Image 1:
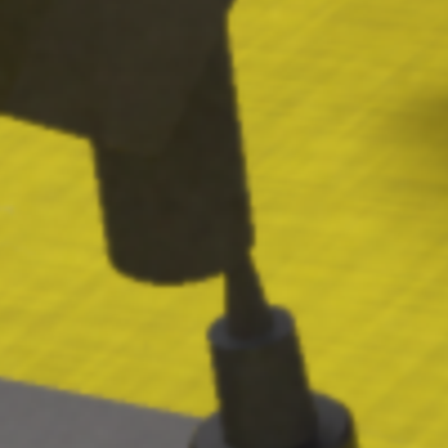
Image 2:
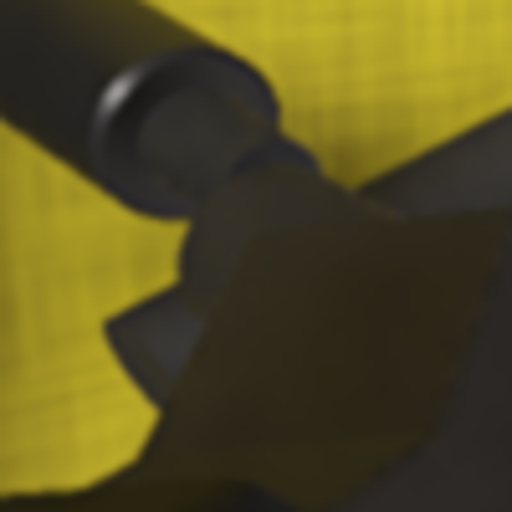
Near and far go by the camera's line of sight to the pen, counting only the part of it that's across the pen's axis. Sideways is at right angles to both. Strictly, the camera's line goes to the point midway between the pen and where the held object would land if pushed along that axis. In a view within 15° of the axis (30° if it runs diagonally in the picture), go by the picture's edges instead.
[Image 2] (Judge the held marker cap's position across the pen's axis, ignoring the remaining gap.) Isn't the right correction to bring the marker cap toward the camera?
No

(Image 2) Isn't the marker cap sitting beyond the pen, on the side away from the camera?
No

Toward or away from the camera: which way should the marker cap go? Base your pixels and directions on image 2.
Away from the camera

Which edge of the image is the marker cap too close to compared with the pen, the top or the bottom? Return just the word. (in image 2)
bottom
